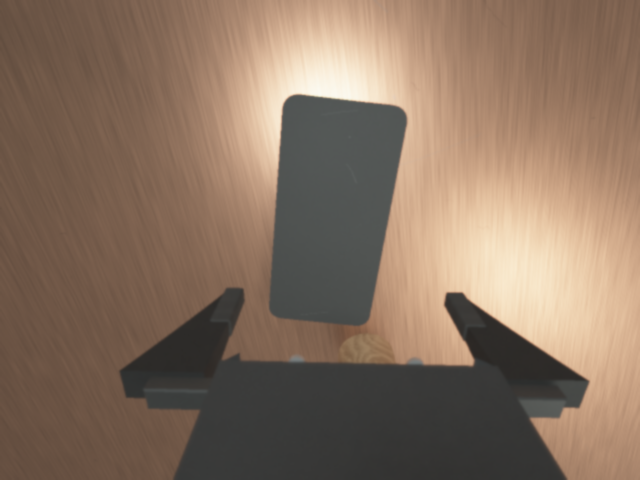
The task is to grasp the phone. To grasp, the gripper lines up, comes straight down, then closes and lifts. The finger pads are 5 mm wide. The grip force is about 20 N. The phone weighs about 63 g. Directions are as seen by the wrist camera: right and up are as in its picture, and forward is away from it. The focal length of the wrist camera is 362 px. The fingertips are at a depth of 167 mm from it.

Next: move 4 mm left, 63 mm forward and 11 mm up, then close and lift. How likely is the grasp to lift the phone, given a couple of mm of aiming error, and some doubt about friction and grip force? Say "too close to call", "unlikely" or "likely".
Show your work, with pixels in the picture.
Open fingertips: [258, 261] and [403, 264]
Their height above the table: 5 mm
Way in: clear.
The fingers overlap it by 4 mm from their tips.
Width at the pads: 67 mm
Once gripped, the pads press on it head-on.
Weight: about 63 g
Center of mass: [330, 222], 28 mm horizontally from the middle of where it's gripped
The pads can hold that.
Answer: likely
